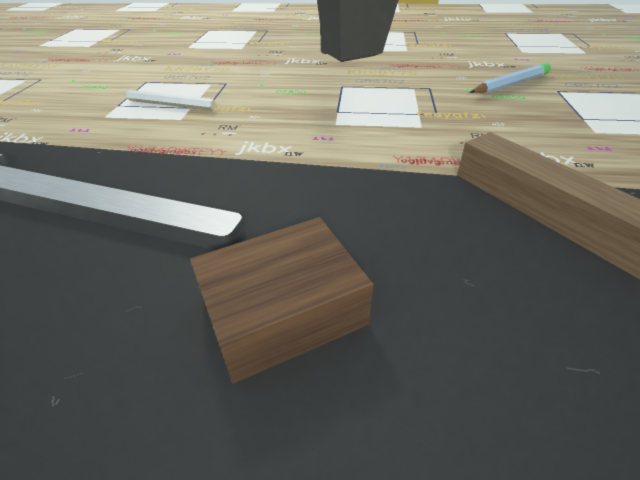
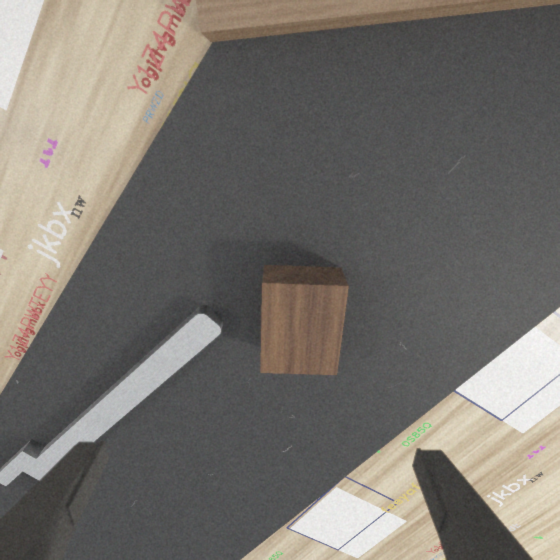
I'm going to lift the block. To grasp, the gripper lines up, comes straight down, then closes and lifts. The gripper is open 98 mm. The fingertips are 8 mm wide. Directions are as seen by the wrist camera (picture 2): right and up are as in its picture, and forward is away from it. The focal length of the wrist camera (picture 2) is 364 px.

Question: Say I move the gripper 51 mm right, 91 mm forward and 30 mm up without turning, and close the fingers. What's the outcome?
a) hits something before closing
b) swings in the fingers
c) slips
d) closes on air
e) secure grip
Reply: a

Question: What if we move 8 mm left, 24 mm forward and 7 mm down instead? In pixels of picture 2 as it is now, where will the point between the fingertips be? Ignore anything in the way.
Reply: [243, 441]

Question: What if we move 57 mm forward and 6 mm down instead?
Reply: [267, 408]

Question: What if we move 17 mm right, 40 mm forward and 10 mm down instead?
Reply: [305, 432]

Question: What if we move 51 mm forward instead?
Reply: [267, 399]

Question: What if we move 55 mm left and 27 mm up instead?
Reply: [90, 369]

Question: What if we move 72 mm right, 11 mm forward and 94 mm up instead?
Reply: [470, 169]

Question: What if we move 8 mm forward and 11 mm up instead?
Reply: [262, 410]
